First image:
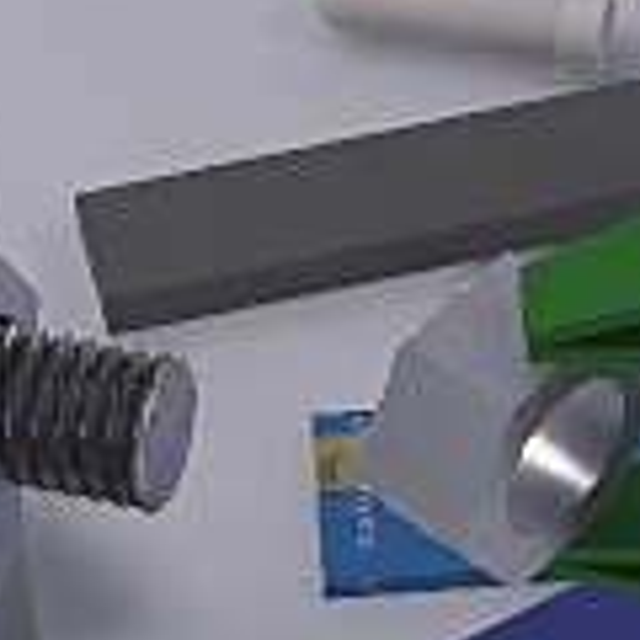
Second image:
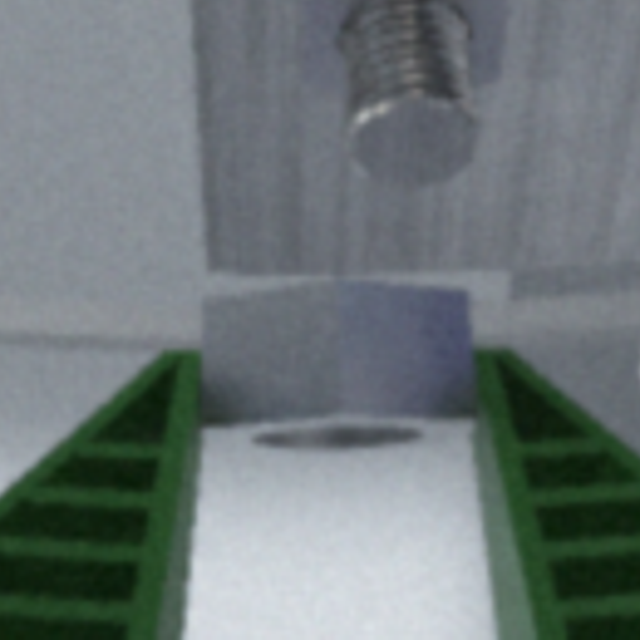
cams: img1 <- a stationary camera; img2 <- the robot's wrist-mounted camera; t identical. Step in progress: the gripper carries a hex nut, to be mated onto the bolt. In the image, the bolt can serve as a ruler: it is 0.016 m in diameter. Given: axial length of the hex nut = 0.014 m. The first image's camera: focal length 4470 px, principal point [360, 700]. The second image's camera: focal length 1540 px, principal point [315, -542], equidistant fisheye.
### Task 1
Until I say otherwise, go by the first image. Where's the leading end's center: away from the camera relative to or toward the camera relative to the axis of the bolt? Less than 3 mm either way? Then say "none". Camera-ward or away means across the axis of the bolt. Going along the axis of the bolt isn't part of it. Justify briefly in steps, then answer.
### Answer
The first image: leading end at [455, 387], bolt at [171, 437]
The second image: leading end at [333, 310], bolt at [414, 146]
Let g be the gap along the axis, d the offset away from the first image's camera, and s the offset downward in the first image
s ≈ -10.0 mm
In the first image it looks 25.3 mm out along the axis: 0.96 g + 0.28 d = 25.3
In the second image it looks -9.5 mm across the axis (right is positive): 0.83 d + 0.56 s = -9.5
Solving: g = 27.7 mm, d = -4.7 mm
Final answer: toward

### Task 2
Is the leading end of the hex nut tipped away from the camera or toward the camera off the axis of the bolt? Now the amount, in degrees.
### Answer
16° away

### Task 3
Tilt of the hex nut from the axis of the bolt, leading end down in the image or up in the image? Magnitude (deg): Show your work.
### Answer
Leading end at [455, 387]
10 mm back along its center line: [536, 438]
If it were straight, that would be at [557, 407]
The difference has a component of 34.9 px down in the image
At about 10.71 px/mm, that's 34.9 / 10.71 = 3.3 mm
Its tail end leans asin(3.3 / 10) = 19° that way, so its leading end points up in the image
Final answer: 19° up

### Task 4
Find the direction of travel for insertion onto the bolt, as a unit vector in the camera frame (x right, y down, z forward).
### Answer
[-0.95, -0.21, 0.23]

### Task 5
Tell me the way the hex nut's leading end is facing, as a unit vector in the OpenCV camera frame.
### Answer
[-0.74, -0.51, 0.43]

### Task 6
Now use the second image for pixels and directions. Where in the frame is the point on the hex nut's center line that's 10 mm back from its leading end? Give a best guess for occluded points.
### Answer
[336, 404]

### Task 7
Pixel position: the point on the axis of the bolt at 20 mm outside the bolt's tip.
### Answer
[426, 277]

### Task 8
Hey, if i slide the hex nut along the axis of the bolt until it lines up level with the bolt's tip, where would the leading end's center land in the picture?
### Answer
[327, 121]

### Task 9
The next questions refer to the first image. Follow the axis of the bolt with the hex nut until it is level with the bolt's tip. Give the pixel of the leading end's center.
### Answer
[178, 332]

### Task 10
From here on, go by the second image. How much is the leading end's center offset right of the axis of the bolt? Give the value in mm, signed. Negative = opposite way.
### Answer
-9.7
